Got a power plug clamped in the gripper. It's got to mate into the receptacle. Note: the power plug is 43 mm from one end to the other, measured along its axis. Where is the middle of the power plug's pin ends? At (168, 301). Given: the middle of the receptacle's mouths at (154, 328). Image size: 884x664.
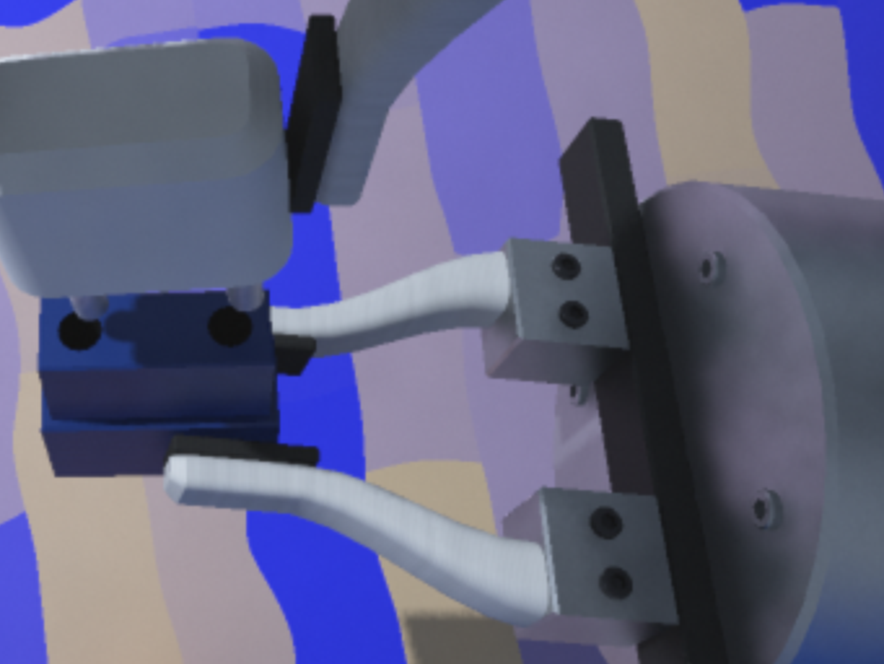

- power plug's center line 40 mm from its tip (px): (114, 117)
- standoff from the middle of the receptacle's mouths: 6.2 mm
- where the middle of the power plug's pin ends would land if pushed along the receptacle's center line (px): (169, 323)
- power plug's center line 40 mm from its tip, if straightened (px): (158, 114)
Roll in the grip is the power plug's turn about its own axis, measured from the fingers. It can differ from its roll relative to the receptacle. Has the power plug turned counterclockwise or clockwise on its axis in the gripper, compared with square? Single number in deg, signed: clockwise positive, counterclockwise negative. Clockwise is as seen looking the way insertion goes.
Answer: 0
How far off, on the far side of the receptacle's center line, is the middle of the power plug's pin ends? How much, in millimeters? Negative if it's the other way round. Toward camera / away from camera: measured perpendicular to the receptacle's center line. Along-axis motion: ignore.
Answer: 0.6
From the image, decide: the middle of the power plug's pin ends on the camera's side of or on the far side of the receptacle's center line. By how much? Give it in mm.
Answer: far side, 0.6 mm
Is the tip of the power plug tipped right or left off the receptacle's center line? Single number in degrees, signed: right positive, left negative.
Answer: 6
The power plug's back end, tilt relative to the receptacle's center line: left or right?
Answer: left
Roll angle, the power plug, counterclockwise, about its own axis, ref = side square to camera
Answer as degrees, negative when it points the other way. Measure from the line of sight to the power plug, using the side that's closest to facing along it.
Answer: -14
